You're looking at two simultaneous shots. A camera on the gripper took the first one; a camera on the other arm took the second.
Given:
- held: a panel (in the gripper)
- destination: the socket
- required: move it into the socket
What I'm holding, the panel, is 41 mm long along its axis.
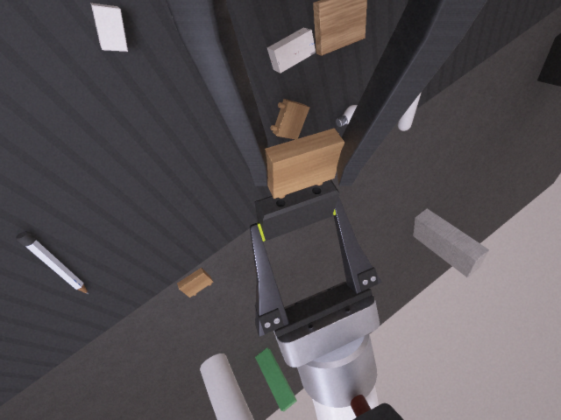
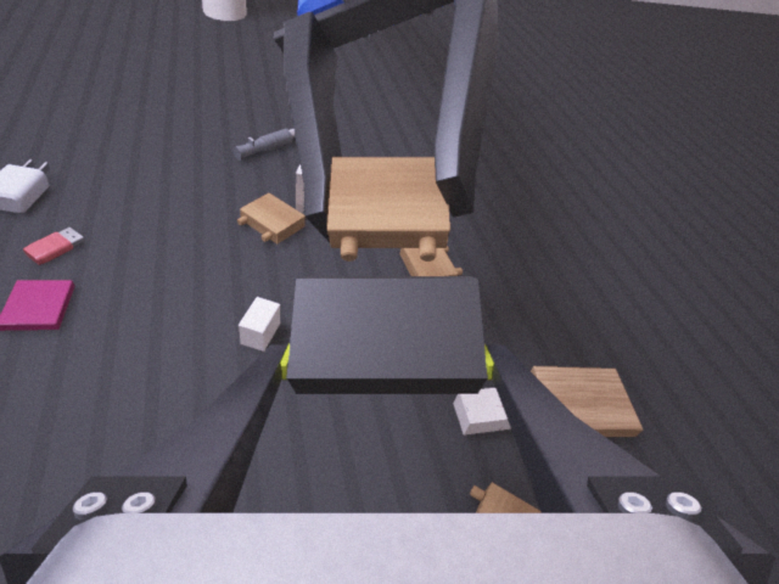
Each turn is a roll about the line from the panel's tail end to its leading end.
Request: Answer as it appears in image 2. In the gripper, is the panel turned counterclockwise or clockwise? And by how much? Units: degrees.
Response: clockwise, 22°

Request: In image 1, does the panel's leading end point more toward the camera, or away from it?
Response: away

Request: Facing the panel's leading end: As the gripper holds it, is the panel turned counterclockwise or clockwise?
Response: clockwise
